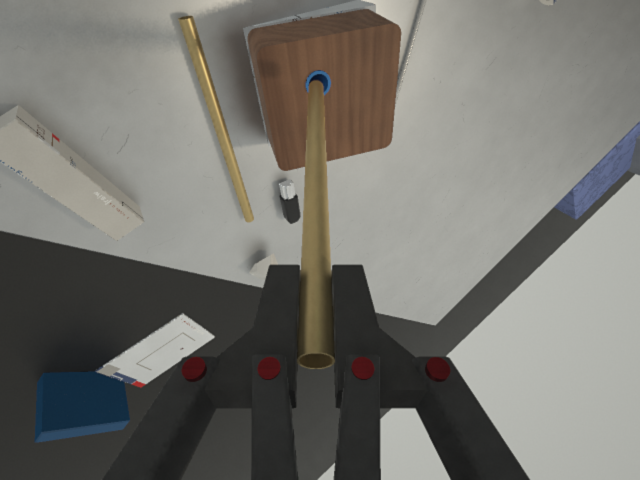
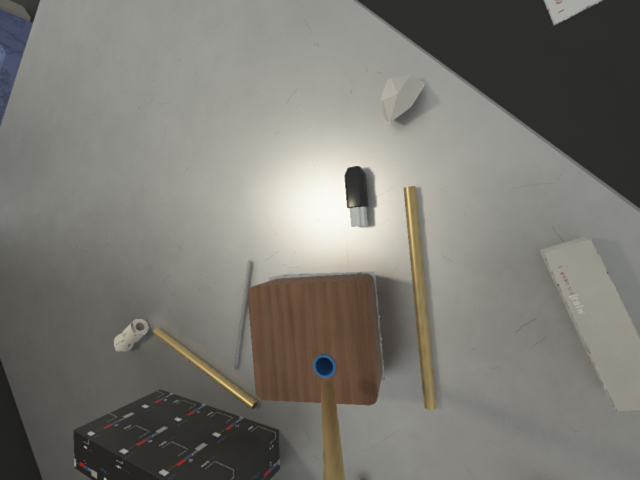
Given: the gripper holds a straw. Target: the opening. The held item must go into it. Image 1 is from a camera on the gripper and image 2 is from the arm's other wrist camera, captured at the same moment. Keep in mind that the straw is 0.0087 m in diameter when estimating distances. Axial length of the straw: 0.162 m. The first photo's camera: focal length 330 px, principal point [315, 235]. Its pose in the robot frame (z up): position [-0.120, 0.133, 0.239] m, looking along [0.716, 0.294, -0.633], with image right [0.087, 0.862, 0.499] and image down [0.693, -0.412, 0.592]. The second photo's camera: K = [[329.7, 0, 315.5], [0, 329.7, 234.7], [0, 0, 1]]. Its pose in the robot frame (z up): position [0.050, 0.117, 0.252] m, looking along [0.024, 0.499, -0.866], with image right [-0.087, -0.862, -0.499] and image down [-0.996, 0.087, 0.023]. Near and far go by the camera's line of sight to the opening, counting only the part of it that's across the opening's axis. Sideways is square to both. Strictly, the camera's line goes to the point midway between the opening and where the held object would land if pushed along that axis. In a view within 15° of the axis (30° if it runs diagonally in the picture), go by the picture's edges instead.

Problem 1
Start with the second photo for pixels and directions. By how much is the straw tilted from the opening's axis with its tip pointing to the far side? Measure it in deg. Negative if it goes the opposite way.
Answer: +8

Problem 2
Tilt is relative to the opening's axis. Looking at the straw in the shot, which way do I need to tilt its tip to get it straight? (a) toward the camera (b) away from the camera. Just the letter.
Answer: a

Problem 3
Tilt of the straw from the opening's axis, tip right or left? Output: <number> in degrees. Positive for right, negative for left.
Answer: -14
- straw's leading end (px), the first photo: [315, 88]
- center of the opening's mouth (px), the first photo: [318, 84]
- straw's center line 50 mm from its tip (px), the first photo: [315, 129]
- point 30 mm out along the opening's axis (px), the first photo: [332, 103]
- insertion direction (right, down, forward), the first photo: [-0.27, -0.68, 0.69]
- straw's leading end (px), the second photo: [327, 387]
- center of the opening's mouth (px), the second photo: [324, 366]
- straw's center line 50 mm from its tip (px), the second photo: [331, 435]
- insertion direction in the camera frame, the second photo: [0.27, 0.00, 0.96]
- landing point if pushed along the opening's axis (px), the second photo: [334, 375]
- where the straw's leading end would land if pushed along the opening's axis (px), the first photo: [307, 76]
